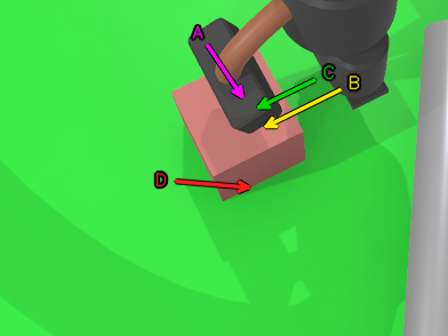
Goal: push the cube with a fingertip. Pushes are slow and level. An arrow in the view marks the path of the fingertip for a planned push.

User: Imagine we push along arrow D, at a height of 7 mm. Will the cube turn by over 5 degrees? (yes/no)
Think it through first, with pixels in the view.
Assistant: The push goes from [176, 181] to [248, 187].
In the view, it goes mostly right.
The center of mass is at [240, 127]. Projected to the push's height, it's at [243, 137].
The push's line passes below the center of mass.
Pushing right, below the center of mass, turns it counterclockwise.
Answer: yes
